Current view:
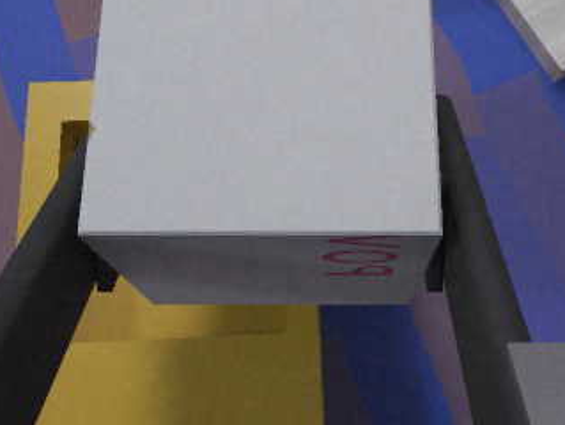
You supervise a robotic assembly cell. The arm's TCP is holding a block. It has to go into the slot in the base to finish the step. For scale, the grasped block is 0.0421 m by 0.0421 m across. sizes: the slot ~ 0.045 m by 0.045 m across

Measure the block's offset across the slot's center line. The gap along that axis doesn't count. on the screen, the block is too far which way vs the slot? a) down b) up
b
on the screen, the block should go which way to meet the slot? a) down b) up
a
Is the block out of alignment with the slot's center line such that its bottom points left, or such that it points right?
right
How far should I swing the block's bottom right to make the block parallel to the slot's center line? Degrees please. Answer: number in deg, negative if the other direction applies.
-2
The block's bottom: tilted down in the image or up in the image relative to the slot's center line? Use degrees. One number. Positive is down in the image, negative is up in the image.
0
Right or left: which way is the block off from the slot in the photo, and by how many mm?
Right, 22.8 mm
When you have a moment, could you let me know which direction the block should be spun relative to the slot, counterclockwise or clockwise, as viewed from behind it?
Counterclockwise
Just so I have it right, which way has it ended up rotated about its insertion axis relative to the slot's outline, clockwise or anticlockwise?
Clockwise
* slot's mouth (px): [169, 222]
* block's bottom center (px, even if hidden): [283, 182]
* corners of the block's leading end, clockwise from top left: [173, 74], [398, 74], [405, 302], [156, 302]
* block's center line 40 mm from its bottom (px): [269, 94]
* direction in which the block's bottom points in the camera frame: [0.00, 0.37, 0.93]
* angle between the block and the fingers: 45°
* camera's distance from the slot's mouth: 18.1 cm
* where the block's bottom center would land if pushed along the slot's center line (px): [284, 219]
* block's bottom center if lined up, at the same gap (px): [151, 186]
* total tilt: 3°
